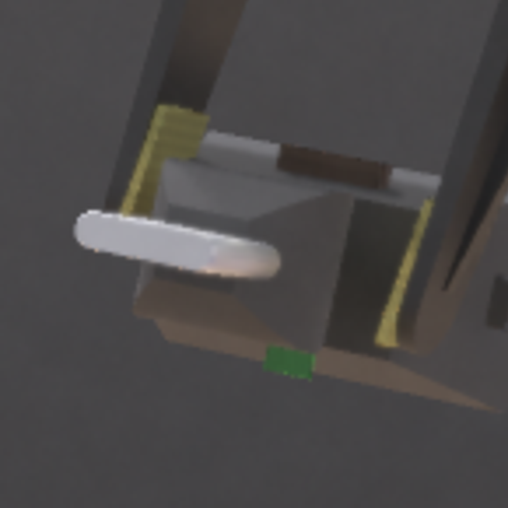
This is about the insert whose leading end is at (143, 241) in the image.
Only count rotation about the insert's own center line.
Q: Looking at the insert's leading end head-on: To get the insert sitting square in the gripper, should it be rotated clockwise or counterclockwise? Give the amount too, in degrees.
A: clockwise, 8°

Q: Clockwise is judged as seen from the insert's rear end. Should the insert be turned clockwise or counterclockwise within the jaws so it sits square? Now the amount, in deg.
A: counterclockwise, 8°
